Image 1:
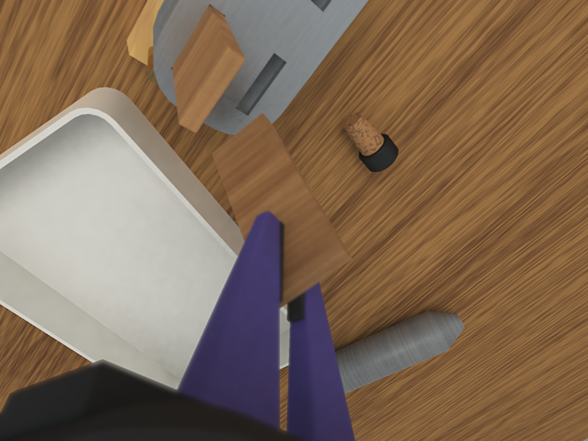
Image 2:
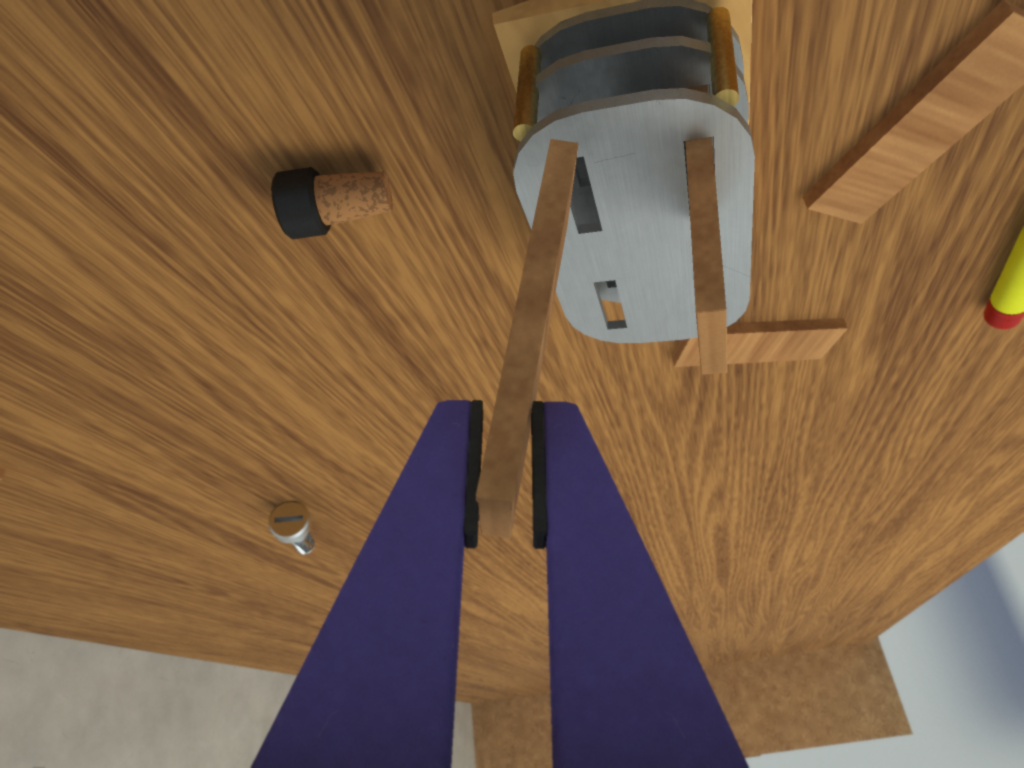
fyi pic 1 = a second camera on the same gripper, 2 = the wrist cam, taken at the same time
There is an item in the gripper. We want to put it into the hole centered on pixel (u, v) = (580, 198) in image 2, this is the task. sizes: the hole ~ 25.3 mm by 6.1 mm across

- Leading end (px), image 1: (240, 137)
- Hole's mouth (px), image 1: (260, 85)
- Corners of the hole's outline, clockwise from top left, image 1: (274, 52), (286, 62), (248, 115), (235, 108)
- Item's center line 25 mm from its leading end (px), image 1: (260, 177)
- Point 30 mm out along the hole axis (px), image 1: (279, 122)
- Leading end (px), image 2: (559, 184)
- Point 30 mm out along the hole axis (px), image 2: (577, 306)
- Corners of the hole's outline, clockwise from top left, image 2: (556, 160), (583, 156), (602, 231), (578, 234)
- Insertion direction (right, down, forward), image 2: [0.06, -0.89, 0.45]
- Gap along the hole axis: 12 mm
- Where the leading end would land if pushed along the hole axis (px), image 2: (562, 141)
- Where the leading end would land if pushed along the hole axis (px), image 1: (235, 122)
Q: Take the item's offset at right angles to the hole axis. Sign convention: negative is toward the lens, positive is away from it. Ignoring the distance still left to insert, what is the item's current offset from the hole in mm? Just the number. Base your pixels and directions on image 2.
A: -17
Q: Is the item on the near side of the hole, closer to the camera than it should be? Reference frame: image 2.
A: Yes
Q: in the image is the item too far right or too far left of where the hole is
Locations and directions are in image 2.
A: too far left
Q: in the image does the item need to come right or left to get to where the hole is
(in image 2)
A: right
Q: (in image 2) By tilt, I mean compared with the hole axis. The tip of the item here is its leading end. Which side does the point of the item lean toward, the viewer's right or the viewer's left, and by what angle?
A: The viewer's right, 6°
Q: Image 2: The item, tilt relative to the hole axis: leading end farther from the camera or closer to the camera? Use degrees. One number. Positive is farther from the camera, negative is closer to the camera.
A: -1
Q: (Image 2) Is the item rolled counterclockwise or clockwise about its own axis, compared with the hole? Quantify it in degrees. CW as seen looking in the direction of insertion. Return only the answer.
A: 17° clockwise
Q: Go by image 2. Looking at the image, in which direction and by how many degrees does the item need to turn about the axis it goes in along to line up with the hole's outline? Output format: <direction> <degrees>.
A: counterclockwise 17
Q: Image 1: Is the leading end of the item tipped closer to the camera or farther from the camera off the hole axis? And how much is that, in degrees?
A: 6° closer
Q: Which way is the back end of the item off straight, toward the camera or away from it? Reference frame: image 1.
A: Away from the camera, by 6°.
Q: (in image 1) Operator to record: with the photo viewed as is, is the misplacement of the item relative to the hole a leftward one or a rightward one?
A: Leftward
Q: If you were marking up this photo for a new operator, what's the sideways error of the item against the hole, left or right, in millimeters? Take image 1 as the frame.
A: Left, 14 mm
